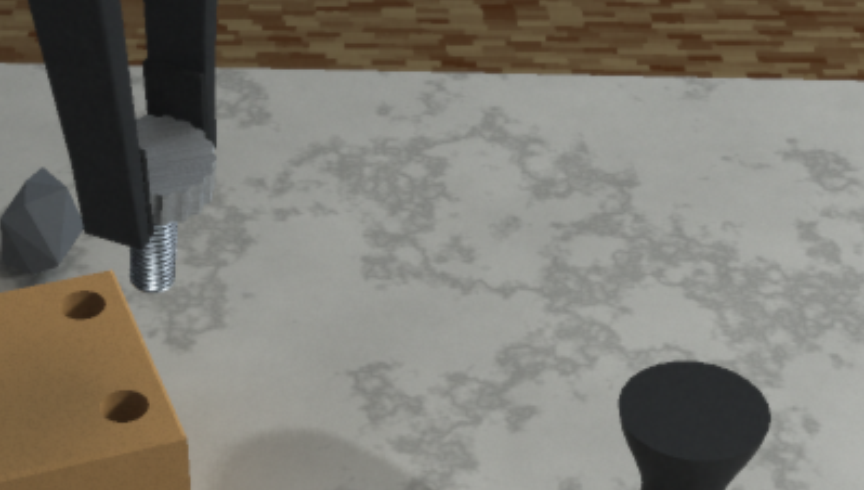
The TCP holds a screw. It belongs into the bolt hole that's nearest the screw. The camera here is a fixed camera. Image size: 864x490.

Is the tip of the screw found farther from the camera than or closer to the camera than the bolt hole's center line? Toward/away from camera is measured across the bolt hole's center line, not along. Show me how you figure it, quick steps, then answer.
Tip at [152, 278], bolt hole at [124, 406]
Gap along the axis ≈ 40.3 mm
Pushed straight in, it lands at [161, 397]
Its miss has a component of 5.2 px farther from the camera
Scale that way ≈ 2.44 px/mm
Offset = 5.2 / 2.44 = 2.1 mm
=> farther
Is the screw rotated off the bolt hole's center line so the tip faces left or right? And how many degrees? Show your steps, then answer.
Tip at [152, 278]
30 mm back along its center line: [155, 192]
If it were straight, that would be at [144, 180]
The difference has a component of 9.3 px right
At about 4.11 px/mm, that's 9.3 / 4.11 = 2.3 mm
Its rear end leans asin(2.3 / 30) = 4° that way, so its tip points left
=> left, 4 degrees
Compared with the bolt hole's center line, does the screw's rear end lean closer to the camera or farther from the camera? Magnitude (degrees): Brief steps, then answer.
If it were straight, the screw would be seen about 53° from end-on
It's seen about 44° from end-on
Its rear end leans 53 - 44 = 9° closer to the camera, so its tip points farther from the camera
=> closer, 9 degrees
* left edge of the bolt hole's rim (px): [99, 408]
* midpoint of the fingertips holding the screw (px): [151, 188]
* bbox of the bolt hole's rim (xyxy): [99, 390, 148, 422]
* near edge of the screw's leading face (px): [153, 294]
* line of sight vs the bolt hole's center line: 49 degrees
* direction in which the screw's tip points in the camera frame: [-0.11, 0.65, 0.76]
